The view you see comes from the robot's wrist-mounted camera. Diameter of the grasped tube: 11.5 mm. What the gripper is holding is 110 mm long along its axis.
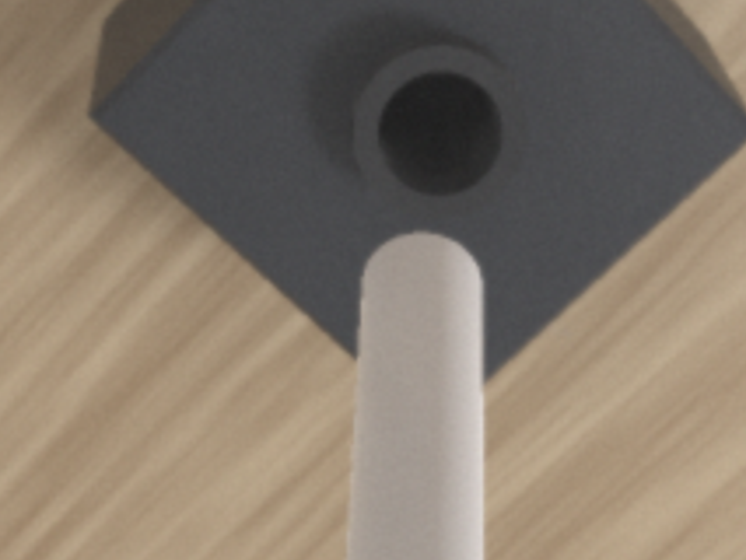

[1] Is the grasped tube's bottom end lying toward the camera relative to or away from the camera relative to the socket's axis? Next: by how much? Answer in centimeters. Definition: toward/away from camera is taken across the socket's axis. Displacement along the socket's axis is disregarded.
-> 0.5 cm away

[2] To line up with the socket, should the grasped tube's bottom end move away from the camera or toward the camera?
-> Toward
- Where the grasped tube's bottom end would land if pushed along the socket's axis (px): (404, 191)
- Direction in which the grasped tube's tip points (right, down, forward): [0.00, -0.73, 0.69]
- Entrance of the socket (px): (440, 134)
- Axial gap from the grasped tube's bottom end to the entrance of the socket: 2.5 cm
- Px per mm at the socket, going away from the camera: 9.5
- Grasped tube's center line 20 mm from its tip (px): (418, 408)
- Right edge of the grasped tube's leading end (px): (480, 276)

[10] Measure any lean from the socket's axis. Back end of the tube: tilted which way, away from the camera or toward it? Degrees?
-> Away from the camera, 9°
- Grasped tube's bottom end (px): (422, 285)
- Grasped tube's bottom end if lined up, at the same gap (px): (461, 224)
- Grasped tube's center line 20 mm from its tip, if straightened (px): (438, 373)
